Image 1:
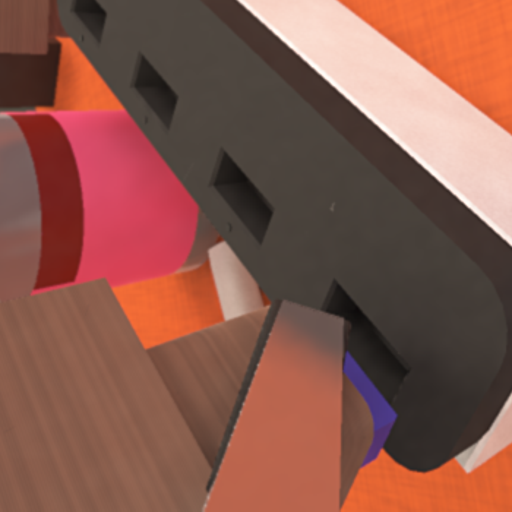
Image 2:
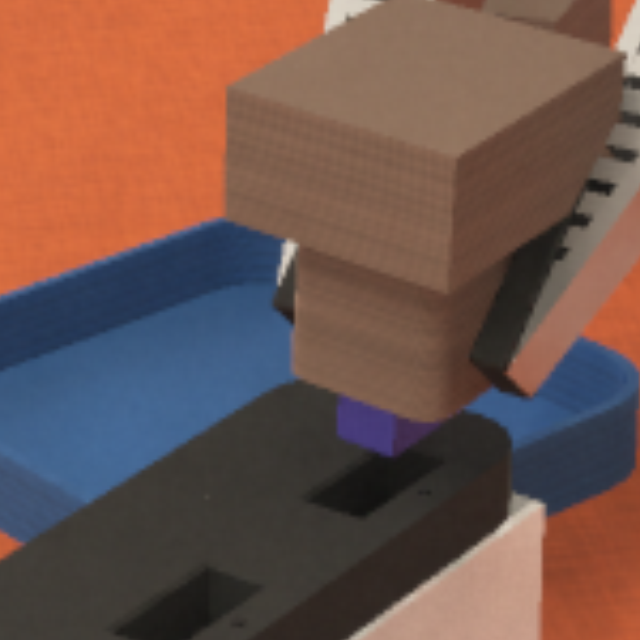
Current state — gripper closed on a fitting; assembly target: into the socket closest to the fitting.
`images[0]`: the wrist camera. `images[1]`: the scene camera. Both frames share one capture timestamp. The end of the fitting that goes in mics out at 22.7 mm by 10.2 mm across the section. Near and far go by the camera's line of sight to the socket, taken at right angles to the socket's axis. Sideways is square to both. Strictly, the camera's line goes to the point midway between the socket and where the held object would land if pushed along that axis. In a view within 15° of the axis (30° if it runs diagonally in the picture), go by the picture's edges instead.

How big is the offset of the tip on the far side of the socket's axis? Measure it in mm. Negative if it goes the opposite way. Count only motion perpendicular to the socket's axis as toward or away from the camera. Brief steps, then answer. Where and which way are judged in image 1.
Image 1: tip at [352, 386], socket at [360, 343]
Image 2: tip at [407, 419], socket at [376, 477]
Let g be the gap along the axis, d the offset away from image 1's camera, and s the offset downward in image 1
s ≈ 6.5 mm
In image 1 it looks 3.5 mm out along the axis: 0.78 g + 0.62 d - 0.02 s = 3.5
In image 2 it looks 8.6 mm out along the axis: 0.88 g - 0.42 d + 0.2 s = 8.6
Solving: g = 6.9 mm, d = -2.9 mm
=> -2.9
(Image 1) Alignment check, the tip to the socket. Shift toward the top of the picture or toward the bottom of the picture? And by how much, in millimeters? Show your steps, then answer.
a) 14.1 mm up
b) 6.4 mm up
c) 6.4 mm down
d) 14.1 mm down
Tip at [352, 386], socket at [360, 343]
Gap along the axis ≈ 7.0 mm
Pushed straight in, it lands at [380, 373]
Its miss has a component of 35.6 px toward the bottom of the picture
Scale that way ≈ 5.52 px/mm
Offset = 35.6 / 5.52 = 6.4 mm
=> b
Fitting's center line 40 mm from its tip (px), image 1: [117, 499]
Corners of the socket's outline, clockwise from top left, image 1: [334, 283], [407, 368], [386, 408], [318, 321]
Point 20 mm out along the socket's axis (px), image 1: [271, 378]
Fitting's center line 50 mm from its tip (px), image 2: [425, 114]
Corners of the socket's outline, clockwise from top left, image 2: [304, 498], [391, 439], [447, 456], [361, 516]
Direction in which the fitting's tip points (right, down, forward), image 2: [0.03, 0.80, 0.59]
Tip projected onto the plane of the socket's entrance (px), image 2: [406, 460]
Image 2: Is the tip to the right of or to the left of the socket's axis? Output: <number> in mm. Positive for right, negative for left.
4.6
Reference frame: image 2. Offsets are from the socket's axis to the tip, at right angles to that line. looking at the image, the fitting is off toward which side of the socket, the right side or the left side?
the right side
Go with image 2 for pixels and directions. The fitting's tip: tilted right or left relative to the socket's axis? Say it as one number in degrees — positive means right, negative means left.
-3
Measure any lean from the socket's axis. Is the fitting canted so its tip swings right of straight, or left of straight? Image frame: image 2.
Left
